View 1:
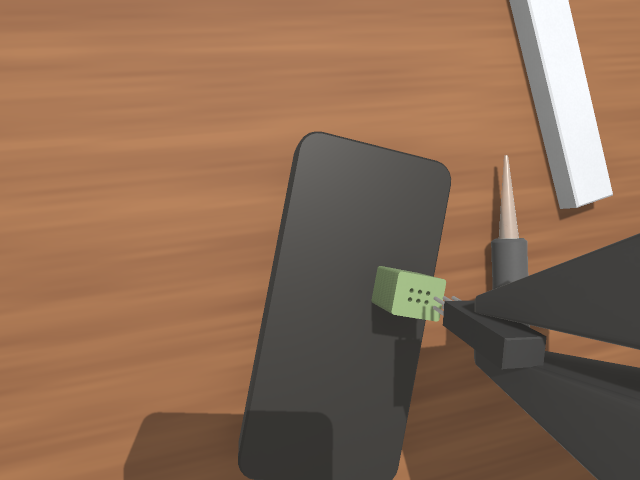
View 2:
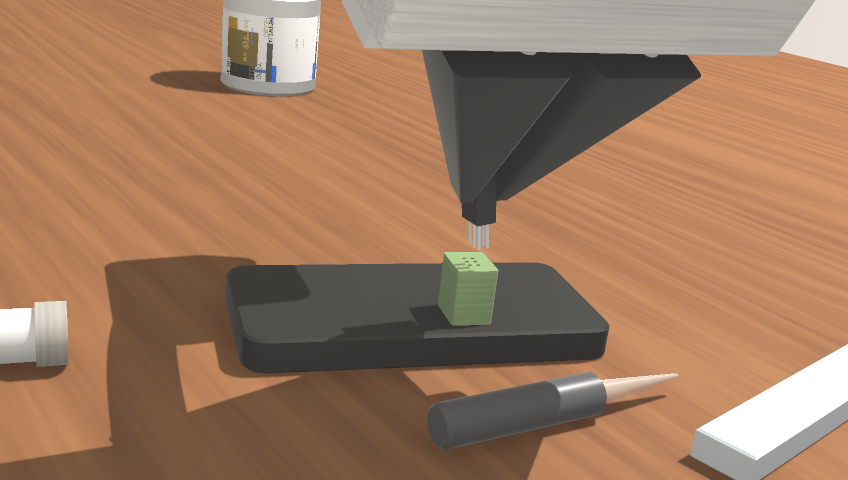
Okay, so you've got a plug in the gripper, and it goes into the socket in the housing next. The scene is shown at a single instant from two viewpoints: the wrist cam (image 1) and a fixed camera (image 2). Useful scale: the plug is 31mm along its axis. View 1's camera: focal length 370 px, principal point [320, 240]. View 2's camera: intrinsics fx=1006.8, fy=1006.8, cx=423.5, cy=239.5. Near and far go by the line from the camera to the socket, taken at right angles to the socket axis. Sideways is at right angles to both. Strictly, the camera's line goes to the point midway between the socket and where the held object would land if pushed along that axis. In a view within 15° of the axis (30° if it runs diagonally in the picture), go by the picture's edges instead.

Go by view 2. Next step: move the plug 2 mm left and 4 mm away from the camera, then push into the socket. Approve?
No. Tilt the plug's rear end 7° right and 2° away from the camera, pivoting on its leading end. Twist it 11° clockwise, as seen from its rear end. Then make that move, and guide it straight in.

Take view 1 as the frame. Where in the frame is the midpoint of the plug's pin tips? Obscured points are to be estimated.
[443, 302]

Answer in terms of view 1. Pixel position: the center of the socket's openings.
[419, 296]

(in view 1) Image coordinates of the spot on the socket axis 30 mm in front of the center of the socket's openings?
[488, 323]

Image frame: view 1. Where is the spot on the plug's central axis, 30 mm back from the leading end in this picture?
[523, 352]

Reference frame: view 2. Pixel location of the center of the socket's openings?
[470, 261]

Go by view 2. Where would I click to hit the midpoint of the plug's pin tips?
[478, 245]

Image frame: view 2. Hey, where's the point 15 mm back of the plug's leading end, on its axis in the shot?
[478, 195]

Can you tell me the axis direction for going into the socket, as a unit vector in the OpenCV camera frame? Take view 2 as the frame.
[-0.10, 0.93, 0.35]

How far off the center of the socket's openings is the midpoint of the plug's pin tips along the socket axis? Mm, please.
6 mm

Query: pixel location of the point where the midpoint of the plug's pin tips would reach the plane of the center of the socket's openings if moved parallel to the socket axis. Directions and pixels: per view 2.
[475, 266]

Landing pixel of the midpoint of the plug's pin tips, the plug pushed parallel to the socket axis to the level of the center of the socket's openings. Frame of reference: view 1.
[432, 298]
